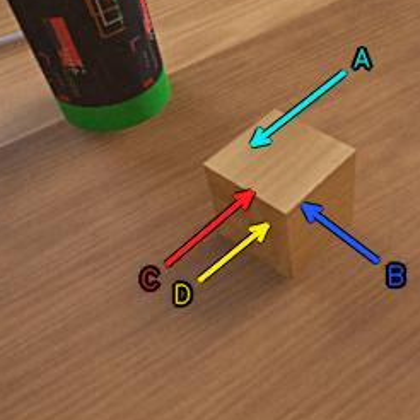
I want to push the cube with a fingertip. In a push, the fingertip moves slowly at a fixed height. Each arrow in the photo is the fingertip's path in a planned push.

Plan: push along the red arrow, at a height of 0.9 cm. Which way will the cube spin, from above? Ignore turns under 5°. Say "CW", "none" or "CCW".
CW
